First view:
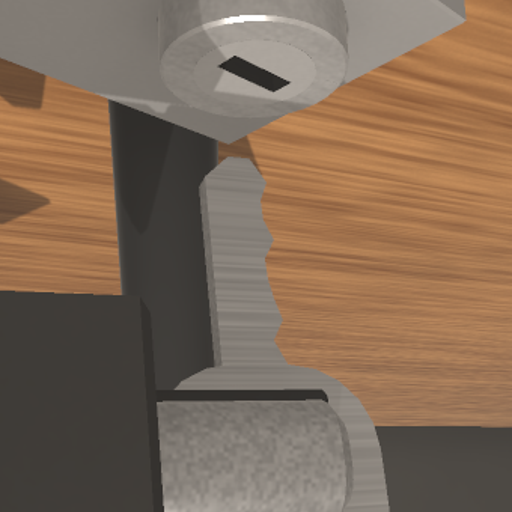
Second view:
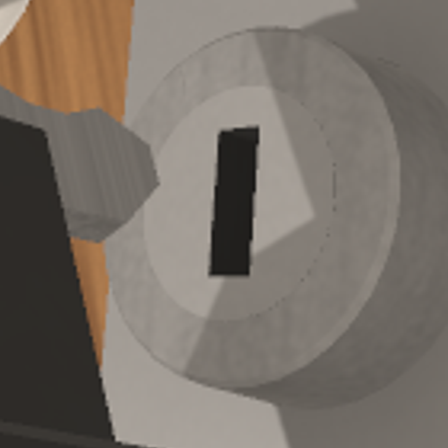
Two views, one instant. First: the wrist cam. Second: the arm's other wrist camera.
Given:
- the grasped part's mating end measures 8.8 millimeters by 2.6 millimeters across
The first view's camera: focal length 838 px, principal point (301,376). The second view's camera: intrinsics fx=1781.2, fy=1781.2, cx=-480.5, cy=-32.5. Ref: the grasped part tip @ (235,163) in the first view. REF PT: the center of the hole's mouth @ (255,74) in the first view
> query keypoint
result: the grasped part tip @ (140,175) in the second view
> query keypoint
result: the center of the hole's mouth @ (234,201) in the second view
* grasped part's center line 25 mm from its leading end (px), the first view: (255,361)
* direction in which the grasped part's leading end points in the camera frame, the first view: [-0.11, -0.96, 0.27]
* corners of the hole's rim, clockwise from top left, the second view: (219,130), (260,125), (250,276), (208,277)
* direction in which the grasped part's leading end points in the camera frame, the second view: [0.93, 0.23, 0.30]
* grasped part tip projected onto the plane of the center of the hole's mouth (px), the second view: (272,217)
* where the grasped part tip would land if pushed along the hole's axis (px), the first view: (231,80)

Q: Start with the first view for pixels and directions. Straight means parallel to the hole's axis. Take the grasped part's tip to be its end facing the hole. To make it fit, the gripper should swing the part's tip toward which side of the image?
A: Right

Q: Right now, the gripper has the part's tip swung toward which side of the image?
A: Left

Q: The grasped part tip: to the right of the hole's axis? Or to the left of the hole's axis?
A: left

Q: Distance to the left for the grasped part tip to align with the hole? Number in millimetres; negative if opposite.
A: -3

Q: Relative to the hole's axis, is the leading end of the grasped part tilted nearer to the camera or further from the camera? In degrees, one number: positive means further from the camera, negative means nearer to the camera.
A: +6

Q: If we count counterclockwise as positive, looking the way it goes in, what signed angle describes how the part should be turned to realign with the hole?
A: -24°

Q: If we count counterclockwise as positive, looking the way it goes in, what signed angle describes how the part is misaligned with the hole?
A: 24°

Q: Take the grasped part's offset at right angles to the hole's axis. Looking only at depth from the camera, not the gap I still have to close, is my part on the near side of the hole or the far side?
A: It's on the far side.

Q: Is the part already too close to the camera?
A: No
